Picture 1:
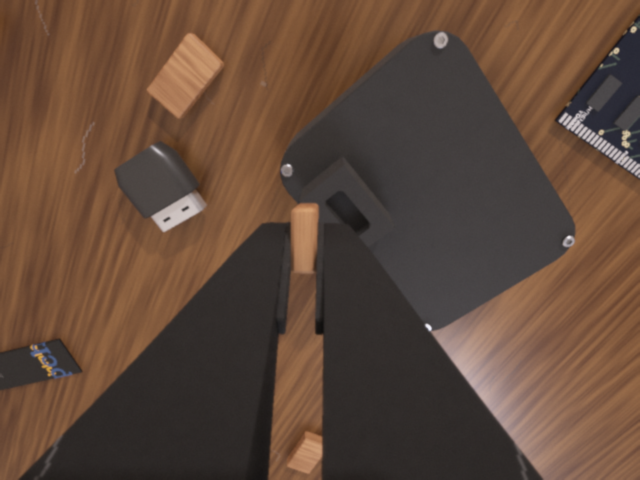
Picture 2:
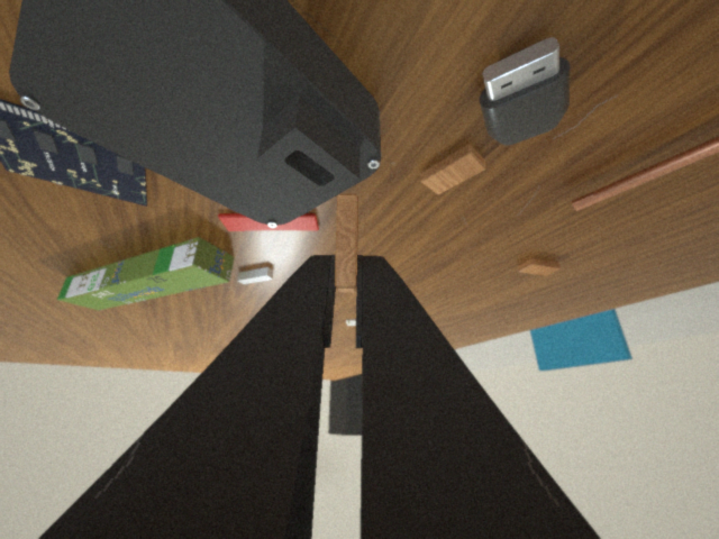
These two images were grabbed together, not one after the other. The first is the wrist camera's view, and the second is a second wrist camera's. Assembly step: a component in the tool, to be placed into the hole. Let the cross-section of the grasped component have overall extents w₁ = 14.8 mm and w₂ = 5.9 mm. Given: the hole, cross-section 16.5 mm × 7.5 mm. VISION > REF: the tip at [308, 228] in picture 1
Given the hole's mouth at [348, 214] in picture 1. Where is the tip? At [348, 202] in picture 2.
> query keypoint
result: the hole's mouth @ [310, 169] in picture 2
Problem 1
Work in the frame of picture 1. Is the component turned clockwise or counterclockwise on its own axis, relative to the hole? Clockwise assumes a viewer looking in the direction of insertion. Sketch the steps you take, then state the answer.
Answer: Across its tip, its midline runs from [300, 228] to [315, 228]
Matched to the hole, that would run from [302, 233] to [313, 223]
So it's rolled about 41° clockwise
Final answer: Clockwise
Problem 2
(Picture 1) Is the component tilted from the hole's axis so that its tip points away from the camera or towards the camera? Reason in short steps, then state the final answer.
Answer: If it were straight, the component would be seen about 23° from end-on
It's seen about 7° from end-on
Its back end leans 23 - 7 = 16° towards the camera, so its tip points away from the camera
Final answer: Away
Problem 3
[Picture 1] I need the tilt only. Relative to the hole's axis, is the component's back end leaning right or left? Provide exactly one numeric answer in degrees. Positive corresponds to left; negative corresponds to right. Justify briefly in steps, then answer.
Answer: Tip at [308, 228]
20 mm back along its center line: [305, 237]
If it were straight, that would be at [303, 260]
The difference has a component of 1.5 px right
At about 4.09 px/mm, that's 1.5 / 4.09 = 0.4 mm
Its back end leans asin(0.4 / 20) = 1° that way, so its tip points left
Final answer: -1
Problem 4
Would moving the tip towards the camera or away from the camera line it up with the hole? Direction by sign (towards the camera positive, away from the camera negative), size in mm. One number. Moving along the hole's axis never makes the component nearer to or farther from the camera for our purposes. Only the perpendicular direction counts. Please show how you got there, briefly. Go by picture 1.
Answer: Picture 1: tip at [308, 228], hole at [348, 214]
Picture 2: tip at [348, 202], hole at [310, 169]
Let g be the gap along the axis, d the offset away from picture 1's camera, and s the offset to the right in picture 1
s ≈ -12.3 mm
In picture 1 it looks 2.6 mm out along the axis: 0.35 g + 0.93 d + 0.13 s = 2.6
In picture 2 it looks 7.9 mm out along the axis: 0.74 g - 0.65 d + 0.14 s = 7.9
Solving: g = 12.8 mm, d = -0.3 mm
Final answer: -0.3
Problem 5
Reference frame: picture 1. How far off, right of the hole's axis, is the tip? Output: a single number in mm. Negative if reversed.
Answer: -12.3
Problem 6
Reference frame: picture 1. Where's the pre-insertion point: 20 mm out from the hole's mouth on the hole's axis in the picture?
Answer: [351, 240]
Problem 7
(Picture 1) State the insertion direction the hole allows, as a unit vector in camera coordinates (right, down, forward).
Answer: [0.02, -0.41, 0.91]
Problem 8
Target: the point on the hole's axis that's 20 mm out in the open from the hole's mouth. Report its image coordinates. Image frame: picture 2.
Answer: [305, 222]
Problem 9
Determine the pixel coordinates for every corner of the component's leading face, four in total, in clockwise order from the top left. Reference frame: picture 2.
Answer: [339, 193], [355, 193], [356, 209], [342, 209]
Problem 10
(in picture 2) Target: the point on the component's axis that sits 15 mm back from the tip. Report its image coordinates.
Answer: [347, 251]
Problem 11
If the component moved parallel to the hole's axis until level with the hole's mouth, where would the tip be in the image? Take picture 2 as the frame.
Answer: [349, 169]
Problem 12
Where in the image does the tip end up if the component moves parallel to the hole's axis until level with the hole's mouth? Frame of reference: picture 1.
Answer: [310, 213]
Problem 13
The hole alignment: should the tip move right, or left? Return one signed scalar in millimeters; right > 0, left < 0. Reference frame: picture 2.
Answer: -12.2
